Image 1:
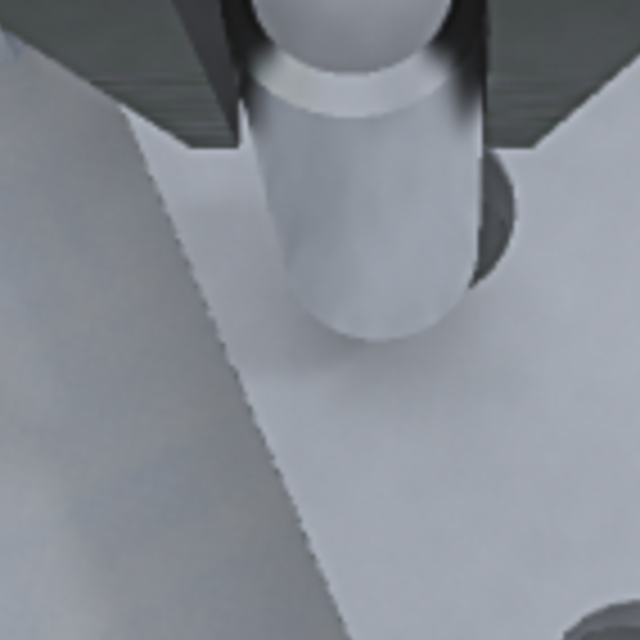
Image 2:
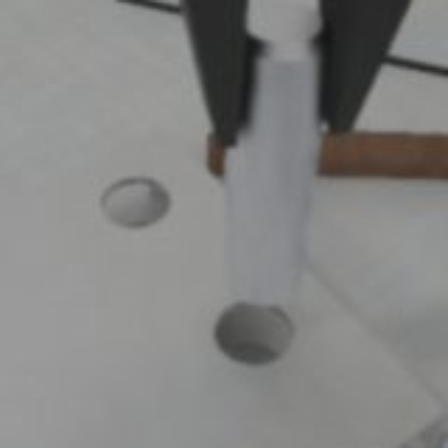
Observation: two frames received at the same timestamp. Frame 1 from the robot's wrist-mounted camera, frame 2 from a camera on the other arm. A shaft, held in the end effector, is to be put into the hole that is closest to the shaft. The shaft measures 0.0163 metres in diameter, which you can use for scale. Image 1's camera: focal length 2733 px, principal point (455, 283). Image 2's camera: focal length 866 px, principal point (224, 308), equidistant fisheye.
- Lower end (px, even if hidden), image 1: (380, 249)
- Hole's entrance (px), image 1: (418, 208)
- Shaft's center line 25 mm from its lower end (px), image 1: (371, 163)
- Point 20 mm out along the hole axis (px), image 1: (415, 140)
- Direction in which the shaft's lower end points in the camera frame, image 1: [0.00, 0.24, 0.97]
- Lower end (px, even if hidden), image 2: (262, 280)
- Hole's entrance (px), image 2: (253, 331)
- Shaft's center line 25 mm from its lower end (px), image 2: (269, 196)
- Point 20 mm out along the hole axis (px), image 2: (257, 271)
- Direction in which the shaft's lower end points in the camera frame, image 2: [-0.01, 0.60, 0.80]
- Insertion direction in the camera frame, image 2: [-0.01, 0.60, 0.80]
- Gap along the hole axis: 0.0090 m
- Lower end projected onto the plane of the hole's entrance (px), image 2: (260, 306)
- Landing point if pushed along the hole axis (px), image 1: (382, 276)
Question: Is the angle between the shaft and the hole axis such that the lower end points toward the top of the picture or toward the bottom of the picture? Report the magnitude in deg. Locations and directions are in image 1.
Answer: 0 degrees
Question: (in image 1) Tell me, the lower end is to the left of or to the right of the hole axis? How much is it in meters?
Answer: 0.0030 m left
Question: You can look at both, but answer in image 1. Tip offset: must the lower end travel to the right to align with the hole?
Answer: Yes
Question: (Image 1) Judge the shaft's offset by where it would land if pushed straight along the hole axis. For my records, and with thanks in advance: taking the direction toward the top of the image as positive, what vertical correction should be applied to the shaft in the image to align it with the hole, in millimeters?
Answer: +6.1 mm
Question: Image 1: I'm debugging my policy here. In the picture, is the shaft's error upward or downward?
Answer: Downward
